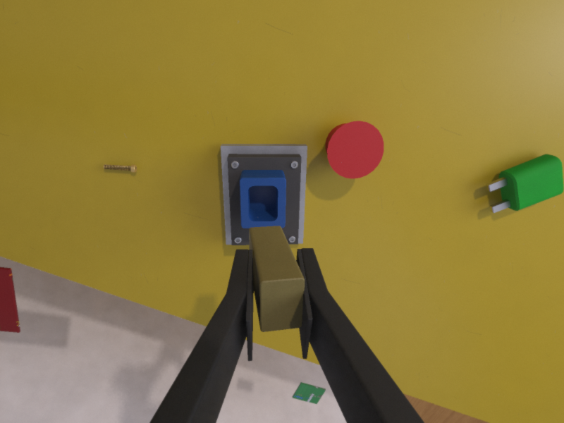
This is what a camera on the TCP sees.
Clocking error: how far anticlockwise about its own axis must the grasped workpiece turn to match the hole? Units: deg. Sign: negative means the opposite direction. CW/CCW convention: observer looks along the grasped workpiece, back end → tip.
0
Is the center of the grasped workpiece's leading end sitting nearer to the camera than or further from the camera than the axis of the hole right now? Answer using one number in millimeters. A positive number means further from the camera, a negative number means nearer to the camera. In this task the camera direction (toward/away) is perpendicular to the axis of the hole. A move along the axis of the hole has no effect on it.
-6
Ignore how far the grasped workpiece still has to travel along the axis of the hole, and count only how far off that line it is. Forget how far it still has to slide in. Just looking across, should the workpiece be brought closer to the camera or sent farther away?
farther away
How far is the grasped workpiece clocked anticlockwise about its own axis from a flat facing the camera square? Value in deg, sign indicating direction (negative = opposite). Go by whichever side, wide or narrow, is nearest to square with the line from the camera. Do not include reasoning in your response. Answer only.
-14
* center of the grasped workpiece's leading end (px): (265, 246)
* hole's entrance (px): (263, 204)
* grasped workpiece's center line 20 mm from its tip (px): (271, 268)
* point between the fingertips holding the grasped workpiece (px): (274, 269)
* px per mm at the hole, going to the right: 1.4
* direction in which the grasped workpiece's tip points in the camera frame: [-0.18, -0.35, 0.92]
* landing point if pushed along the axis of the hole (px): (263, 195)
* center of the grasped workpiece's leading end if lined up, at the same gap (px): (264, 258)
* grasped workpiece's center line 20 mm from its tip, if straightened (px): (265, 268)
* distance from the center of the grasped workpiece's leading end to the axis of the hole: 6 mm
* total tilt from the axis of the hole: 7°
